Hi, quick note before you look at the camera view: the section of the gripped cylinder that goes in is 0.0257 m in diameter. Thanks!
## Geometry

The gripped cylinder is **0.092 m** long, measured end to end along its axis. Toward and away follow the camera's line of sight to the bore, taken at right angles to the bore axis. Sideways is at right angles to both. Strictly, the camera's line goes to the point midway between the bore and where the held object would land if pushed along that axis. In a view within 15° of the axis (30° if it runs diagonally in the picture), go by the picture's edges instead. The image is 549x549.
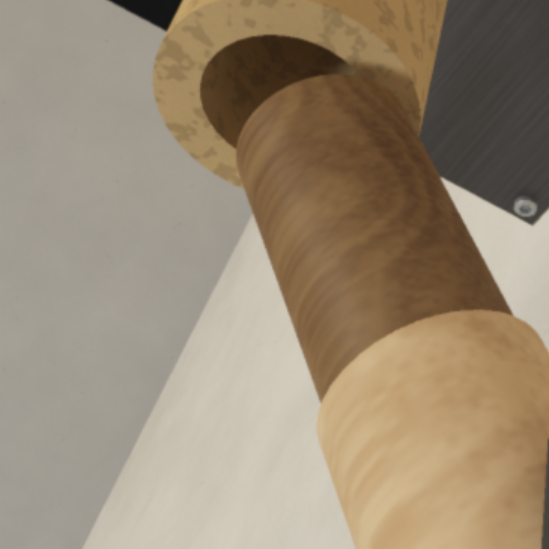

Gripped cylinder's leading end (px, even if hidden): (321, 138)
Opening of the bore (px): (288, 106)
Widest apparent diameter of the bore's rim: 180 px
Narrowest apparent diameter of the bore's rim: 130 px
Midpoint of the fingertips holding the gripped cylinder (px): (486, 515)
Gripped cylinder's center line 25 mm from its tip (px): (370, 248)
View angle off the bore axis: 41 deg
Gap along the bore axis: 4.9 mm
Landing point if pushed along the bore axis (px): (327, 117)

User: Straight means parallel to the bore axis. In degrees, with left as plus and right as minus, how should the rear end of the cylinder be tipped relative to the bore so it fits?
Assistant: +24°

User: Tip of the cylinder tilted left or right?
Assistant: Left

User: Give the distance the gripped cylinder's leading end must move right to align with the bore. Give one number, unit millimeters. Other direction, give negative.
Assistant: -5.9

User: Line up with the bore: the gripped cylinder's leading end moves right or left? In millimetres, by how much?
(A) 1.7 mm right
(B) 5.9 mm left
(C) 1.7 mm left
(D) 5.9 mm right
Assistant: B
